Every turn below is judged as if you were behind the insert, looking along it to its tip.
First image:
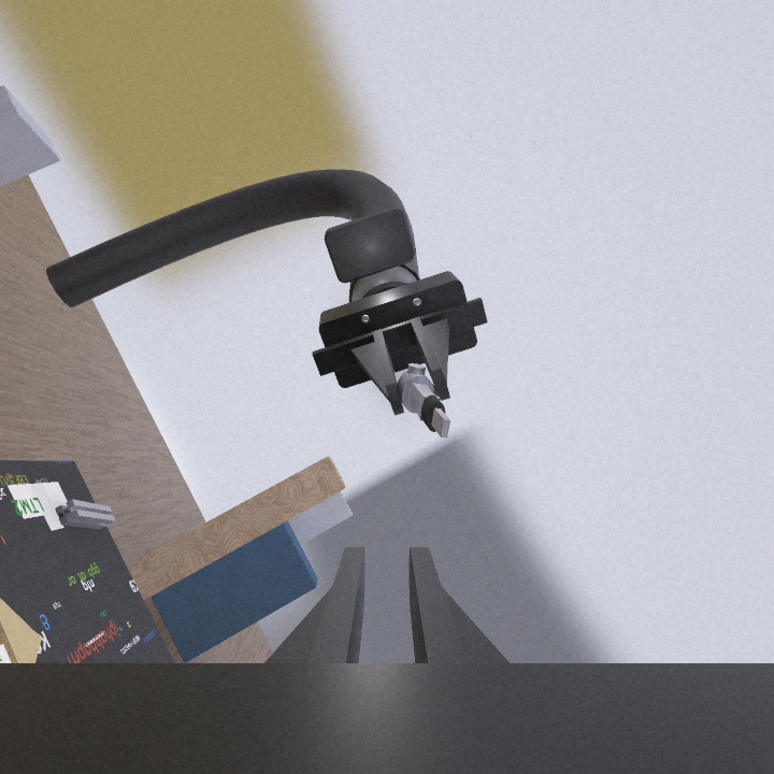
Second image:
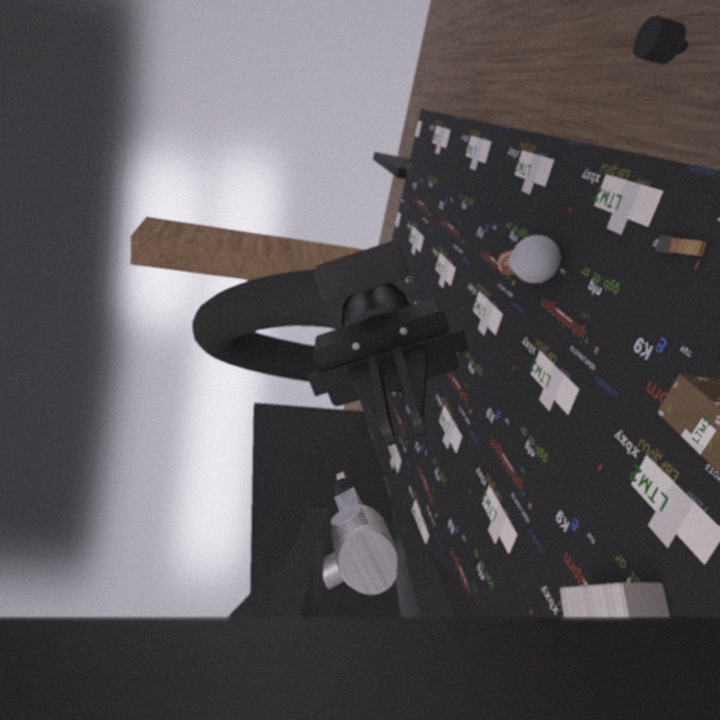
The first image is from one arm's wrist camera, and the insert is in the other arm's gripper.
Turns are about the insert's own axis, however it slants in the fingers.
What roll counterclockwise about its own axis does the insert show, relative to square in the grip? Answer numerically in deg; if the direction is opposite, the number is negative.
+27
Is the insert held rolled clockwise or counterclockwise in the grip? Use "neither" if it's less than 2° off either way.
Counterclockwise
